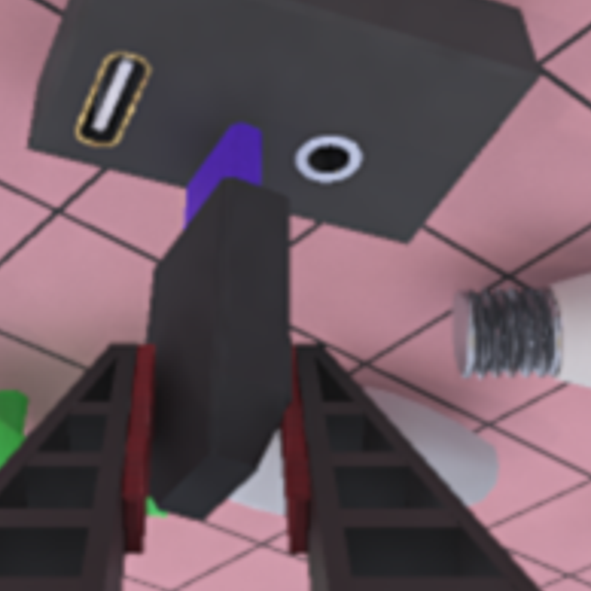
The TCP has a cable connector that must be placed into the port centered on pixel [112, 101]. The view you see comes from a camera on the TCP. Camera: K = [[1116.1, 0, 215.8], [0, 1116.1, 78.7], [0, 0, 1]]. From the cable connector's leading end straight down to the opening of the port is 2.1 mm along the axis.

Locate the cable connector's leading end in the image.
(223, 161)

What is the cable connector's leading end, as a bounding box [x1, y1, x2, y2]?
[188, 122, 261, 199]

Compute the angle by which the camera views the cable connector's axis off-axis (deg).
46 degrees

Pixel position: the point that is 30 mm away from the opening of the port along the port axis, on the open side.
(92, 305)

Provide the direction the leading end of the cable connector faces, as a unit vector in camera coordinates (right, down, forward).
[0.04, -0.67, 0.74]

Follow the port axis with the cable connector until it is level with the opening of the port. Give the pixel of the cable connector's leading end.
(223, 150)

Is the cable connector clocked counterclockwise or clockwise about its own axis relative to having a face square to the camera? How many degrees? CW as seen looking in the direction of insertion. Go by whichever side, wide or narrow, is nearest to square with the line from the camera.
clockwise, 25 degrees

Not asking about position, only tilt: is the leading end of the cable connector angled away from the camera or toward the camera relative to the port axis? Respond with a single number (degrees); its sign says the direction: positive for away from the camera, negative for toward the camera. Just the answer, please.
1

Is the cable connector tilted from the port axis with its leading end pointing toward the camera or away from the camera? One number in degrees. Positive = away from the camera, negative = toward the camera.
1

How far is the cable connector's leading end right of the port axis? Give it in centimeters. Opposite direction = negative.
1.41

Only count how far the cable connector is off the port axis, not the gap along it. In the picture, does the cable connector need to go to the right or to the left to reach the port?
It needs to go to the left.

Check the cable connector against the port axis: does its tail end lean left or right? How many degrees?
left, 3 degrees

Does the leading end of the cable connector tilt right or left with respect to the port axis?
right

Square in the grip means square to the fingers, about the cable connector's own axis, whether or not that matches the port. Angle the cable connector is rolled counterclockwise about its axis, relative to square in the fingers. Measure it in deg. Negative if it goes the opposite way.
-27

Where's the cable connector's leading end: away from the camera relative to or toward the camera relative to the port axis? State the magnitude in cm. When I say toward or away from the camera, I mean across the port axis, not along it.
away, 0.78 cm
